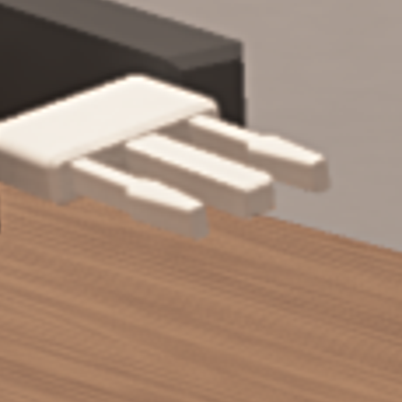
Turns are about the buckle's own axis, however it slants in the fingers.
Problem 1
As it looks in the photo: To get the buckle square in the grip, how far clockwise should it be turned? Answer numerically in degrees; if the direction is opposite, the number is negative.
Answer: 7
